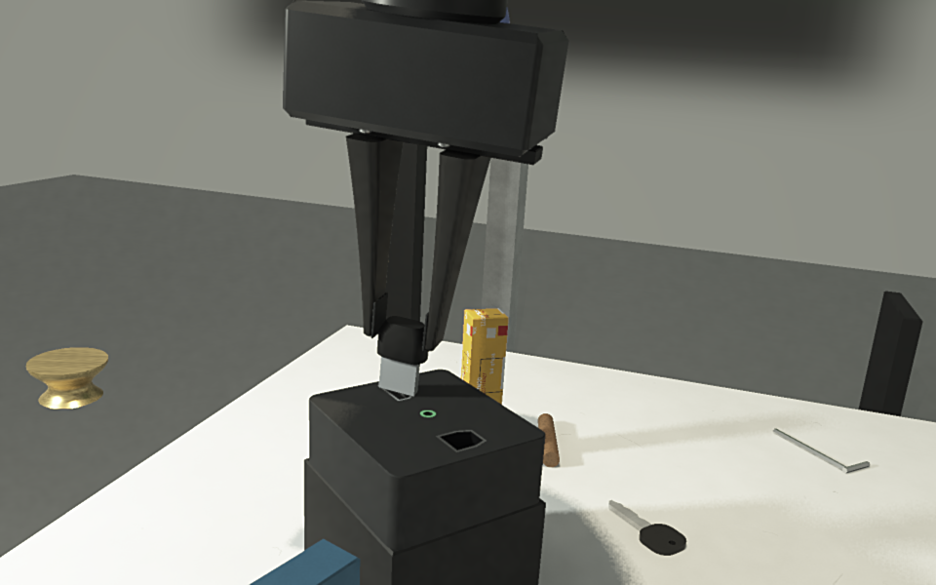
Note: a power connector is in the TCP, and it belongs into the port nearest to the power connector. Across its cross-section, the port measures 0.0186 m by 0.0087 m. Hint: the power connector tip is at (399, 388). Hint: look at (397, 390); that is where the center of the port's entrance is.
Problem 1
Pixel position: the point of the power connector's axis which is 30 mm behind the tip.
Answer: (404, 332)
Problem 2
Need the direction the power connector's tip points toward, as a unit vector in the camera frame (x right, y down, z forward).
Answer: [-0.11, 0.92, 0.37]
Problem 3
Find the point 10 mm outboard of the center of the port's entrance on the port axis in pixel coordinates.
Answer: (398, 371)
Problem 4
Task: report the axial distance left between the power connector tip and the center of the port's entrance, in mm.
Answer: 1 mm
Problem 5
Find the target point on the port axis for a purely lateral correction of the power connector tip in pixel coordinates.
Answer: (397, 388)
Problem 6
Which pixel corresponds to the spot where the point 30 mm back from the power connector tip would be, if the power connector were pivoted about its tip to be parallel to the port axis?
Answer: (401, 330)
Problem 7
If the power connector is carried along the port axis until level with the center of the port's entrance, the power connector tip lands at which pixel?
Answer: (399, 390)
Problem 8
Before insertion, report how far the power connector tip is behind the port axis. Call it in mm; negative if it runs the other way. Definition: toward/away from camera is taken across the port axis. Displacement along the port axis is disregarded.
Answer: 0
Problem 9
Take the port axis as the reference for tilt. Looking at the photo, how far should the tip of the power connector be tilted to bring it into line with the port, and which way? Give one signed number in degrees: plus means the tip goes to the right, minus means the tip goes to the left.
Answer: 2.9°
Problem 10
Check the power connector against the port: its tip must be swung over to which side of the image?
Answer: Right
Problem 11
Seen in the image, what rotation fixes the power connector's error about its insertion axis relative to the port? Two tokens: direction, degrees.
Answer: clockwise 38.7
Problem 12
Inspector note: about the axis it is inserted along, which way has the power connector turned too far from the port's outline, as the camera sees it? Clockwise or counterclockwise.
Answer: counterclockwise
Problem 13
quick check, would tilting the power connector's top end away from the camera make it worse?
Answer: no
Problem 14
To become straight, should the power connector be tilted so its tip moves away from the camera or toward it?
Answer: It should be tilted so its tip moves toward the camera.
